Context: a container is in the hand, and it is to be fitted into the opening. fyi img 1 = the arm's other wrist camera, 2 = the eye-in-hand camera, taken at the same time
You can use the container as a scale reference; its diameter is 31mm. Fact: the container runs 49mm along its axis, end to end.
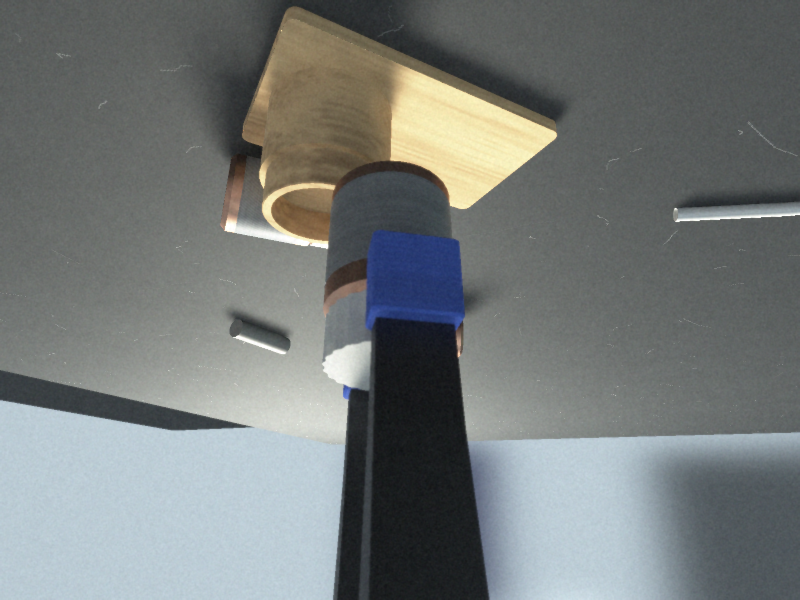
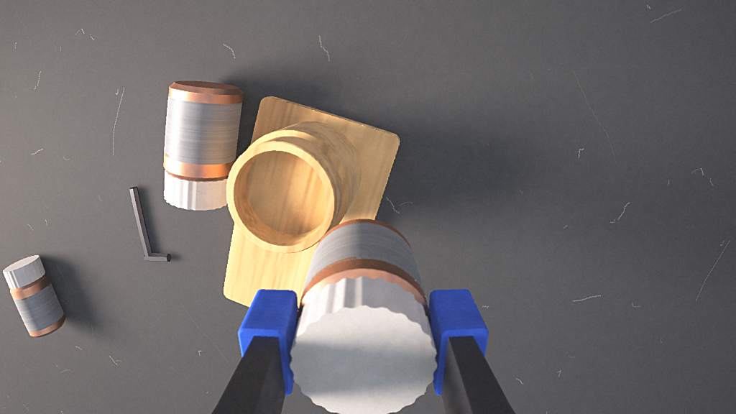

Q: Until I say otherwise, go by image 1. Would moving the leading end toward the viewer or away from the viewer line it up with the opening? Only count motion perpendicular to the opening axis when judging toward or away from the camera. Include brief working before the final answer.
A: Image 1: leading end at [390, 197], opening at [323, 216]
Image 2: leading end at [363, 264], opening at [278, 199]
Let g be the gap along the axis, d the offset away from image 1's camera, and s the offset to the right in image 1
s ≈ 19.2 mm
In image 1 it looks -6.9 mm out along the axis: 0.86 g + 0.5 d - 0.03 s = -6.9
In image 2 it looks 31.5 mm across the axis (down is positive): -0.57 d + 0.82 s = 31.5
Solving: g = 8.7 mm, d = -27.6 mm
=> away

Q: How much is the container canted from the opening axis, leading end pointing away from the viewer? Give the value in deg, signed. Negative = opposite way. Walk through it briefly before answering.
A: Leading end at [390, 197]
10 mm back along its center line: [390, 227]
If it were straight, that would be at [390, 230]
The difference has a component of 2.9 px toward the viewer
At about 1.94 px/mm, that's 2.9 / 1.94 = 1.5 mm
Its tail end leans asin(1.5 / 10) = 9° that way, so its leading end points away from the viewer
=> 9
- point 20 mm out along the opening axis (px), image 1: [318, 274]
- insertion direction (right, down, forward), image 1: [0.02, -0.93, 0.36]
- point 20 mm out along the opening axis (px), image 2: [254, 220]
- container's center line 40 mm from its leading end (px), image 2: [363, 342]
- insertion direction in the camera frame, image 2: [0.15, -0.29, 0.95]
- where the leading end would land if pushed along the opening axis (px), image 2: [367, 253]
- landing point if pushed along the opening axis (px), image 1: [391, 170]

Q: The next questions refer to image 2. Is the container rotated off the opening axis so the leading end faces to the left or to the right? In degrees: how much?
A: left, 9°
